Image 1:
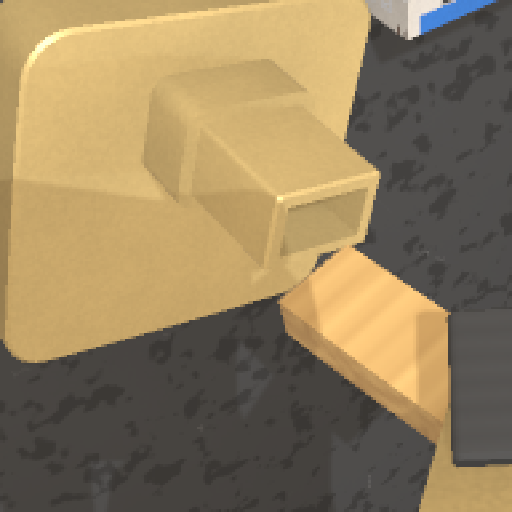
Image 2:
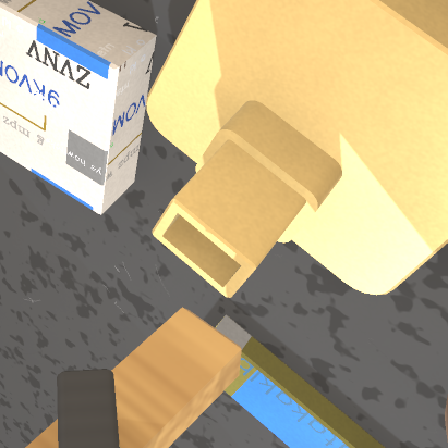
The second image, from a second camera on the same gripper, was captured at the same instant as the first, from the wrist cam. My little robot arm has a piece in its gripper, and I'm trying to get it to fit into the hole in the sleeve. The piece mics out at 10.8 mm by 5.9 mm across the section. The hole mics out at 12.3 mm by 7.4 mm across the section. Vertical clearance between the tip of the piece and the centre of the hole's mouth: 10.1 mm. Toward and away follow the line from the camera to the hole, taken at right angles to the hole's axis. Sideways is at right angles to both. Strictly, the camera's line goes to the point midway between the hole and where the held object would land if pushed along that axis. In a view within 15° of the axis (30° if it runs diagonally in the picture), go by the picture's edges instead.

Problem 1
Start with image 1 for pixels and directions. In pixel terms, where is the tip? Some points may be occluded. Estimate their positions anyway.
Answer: (312, 285)

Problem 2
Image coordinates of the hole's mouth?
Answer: (324, 221)

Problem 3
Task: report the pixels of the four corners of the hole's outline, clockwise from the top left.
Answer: (288, 207), (368, 186), (357, 234), (278, 257)

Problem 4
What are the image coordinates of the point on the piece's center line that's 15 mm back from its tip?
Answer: (411, 356)

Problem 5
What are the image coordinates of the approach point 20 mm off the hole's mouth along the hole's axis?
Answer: (430, 317)

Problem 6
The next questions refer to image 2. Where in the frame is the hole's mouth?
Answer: (200, 250)

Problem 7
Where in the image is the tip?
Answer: (213, 337)

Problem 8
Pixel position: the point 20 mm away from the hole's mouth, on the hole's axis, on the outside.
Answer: (126, 338)

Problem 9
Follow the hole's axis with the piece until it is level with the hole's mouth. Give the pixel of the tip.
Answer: (247, 292)

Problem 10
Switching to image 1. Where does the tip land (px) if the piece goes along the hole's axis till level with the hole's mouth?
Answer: (262, 235)

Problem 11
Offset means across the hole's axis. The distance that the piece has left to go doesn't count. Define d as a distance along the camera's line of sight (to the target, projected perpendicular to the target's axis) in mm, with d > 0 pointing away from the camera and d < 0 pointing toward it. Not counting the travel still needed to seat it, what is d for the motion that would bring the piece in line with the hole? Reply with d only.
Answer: 6.9

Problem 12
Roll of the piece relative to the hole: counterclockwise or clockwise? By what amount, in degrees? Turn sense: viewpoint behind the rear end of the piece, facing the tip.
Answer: Counterclockwise, 22.3 deg

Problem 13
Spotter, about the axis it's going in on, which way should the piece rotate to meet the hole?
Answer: Clockwise

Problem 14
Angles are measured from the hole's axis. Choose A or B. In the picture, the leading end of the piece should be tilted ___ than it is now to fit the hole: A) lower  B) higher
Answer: B

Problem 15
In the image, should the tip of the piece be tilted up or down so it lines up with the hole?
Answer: up

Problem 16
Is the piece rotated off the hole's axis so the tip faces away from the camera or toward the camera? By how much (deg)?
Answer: Toward, 4.2 deg

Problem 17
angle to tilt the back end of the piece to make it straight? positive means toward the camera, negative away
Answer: +4.2°
